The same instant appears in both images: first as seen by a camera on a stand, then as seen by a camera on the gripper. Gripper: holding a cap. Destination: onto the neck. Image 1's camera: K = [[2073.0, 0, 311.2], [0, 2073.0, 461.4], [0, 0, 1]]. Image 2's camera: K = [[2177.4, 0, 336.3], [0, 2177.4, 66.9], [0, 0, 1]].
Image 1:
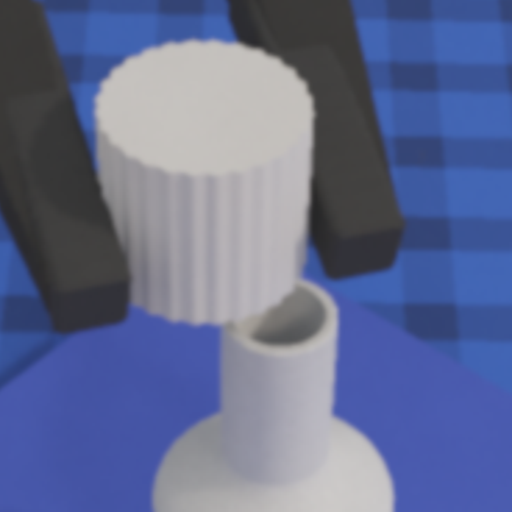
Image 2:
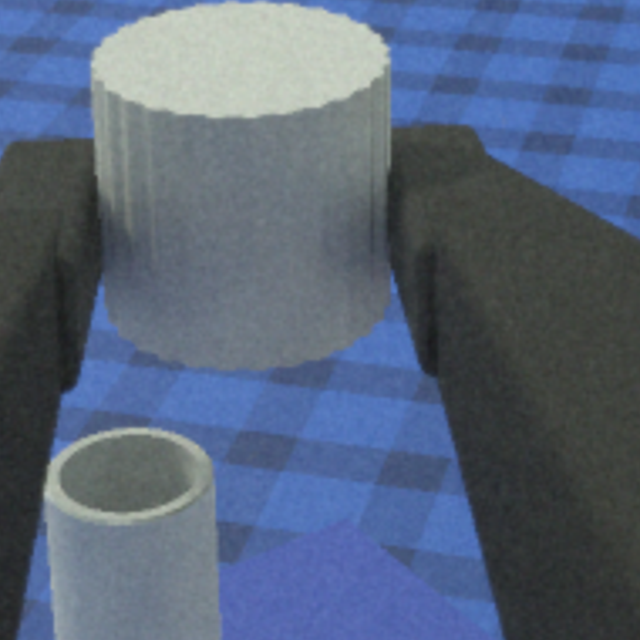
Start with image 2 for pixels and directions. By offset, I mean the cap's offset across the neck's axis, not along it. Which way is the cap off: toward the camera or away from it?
Away from the camera, 2 mm.
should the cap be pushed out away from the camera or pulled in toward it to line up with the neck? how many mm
pulled in toward the camera, 2 mm
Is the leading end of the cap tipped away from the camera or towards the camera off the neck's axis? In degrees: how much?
0°
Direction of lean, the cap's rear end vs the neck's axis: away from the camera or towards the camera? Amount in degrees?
0°
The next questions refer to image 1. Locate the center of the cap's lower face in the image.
[204, 254]
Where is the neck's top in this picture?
[279, 313]
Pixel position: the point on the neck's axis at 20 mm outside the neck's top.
[285, 156]
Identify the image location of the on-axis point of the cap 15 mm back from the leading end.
[204, 127]
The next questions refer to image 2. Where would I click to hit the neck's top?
[128, 472]
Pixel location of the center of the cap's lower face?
[248, 297]
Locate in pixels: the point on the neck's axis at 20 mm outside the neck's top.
[113, 207]
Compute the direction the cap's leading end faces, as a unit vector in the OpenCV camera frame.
[0.01, 0.92, 0.39]
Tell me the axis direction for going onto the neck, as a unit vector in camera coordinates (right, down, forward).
[0.01, 0.92, 0.39]
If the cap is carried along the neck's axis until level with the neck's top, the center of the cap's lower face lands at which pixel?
[252, 449]
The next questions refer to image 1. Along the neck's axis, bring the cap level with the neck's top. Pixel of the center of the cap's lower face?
[204, 345]
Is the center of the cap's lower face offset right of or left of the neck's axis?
left
